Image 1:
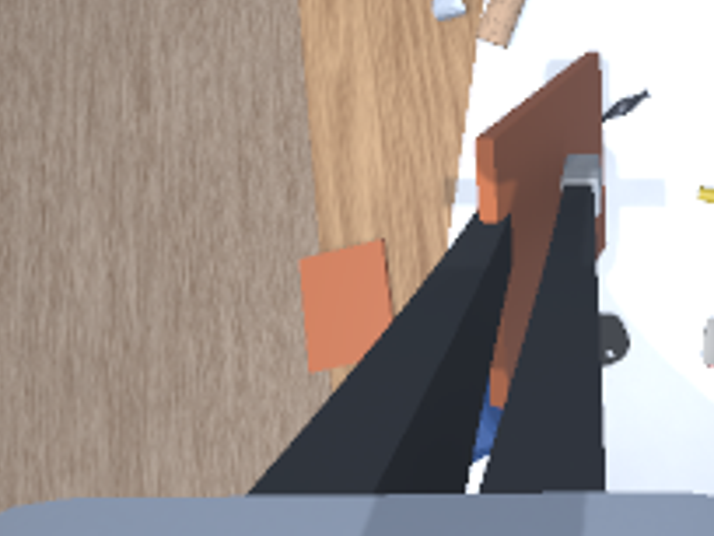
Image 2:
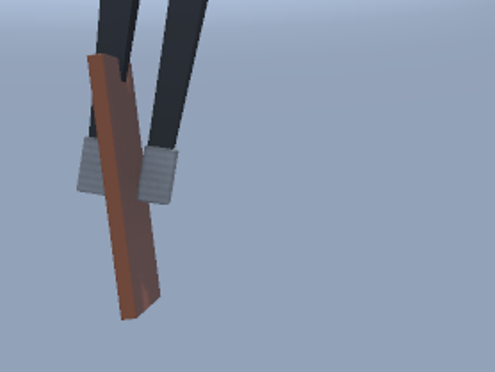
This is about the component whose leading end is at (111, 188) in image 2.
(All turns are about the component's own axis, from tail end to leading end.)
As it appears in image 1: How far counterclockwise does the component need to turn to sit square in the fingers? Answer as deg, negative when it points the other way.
16.4
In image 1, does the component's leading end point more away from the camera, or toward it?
Away
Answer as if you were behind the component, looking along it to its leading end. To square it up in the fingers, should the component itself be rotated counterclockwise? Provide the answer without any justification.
Yes
